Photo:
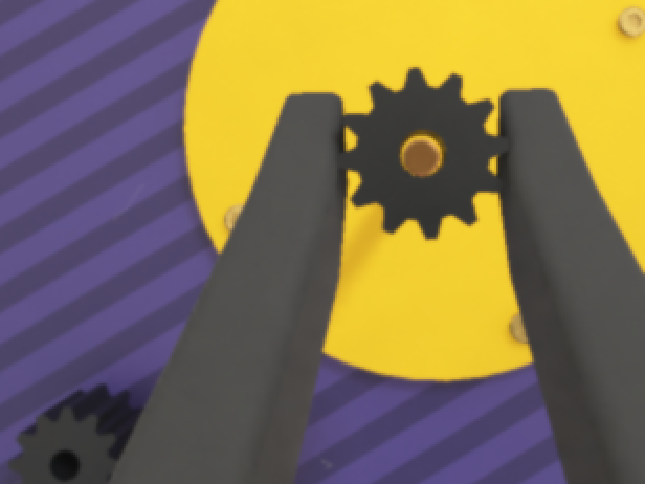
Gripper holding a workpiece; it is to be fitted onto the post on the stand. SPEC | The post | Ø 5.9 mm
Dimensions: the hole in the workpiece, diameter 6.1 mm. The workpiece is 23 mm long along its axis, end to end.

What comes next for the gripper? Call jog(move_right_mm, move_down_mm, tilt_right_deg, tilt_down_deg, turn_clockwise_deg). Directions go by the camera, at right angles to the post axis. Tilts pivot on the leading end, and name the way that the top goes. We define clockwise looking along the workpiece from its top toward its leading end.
jog(0.0, 0.1, 0, 0, 0)
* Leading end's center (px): [421, 155]
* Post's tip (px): [421, 157]
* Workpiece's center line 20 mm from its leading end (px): [422, 153]
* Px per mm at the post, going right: 6.3
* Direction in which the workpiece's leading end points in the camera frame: [0.00, 0.10, 1.00]

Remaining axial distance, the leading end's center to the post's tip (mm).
Hard to tell when looking along the axis: roughly 0 to 12 mm. A look from the side would settle it.
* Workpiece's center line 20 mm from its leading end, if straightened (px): [421, 153]
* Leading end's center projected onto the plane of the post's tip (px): [421, 156]
